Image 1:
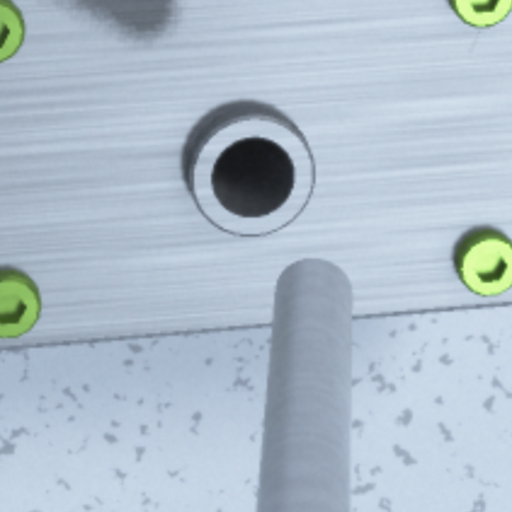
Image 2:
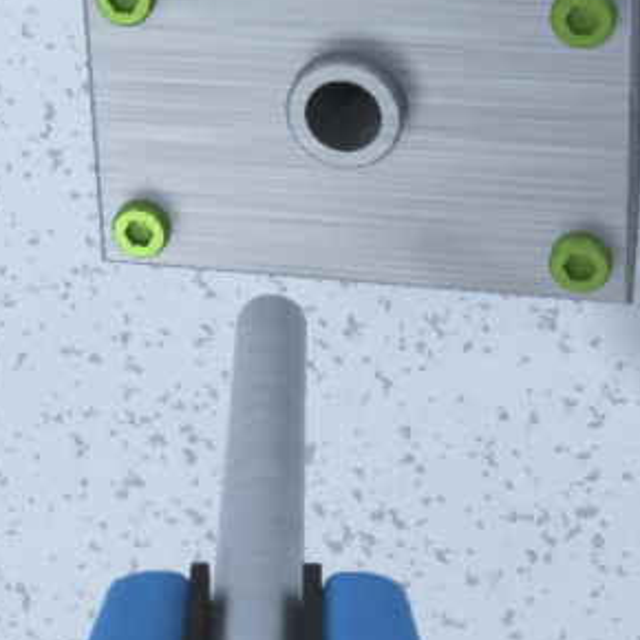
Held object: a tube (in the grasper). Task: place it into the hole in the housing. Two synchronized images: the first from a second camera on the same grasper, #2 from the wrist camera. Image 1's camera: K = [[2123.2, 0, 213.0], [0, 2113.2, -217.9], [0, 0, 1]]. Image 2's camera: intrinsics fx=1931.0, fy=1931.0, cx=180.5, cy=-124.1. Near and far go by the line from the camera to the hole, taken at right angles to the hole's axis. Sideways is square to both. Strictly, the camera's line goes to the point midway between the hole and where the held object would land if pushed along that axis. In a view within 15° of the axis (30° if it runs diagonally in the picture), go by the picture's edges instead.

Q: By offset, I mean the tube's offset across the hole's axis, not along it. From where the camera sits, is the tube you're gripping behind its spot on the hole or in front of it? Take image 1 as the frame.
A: In front
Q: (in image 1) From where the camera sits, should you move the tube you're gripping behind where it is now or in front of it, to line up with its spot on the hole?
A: Behind
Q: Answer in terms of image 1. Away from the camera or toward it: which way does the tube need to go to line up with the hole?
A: away
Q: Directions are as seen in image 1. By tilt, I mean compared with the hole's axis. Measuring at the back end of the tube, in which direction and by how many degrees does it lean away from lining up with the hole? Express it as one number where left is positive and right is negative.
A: +12°
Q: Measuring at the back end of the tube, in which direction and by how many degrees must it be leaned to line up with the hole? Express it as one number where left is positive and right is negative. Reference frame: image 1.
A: -12°
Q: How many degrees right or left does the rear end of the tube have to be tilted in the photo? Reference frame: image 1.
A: 12° right.
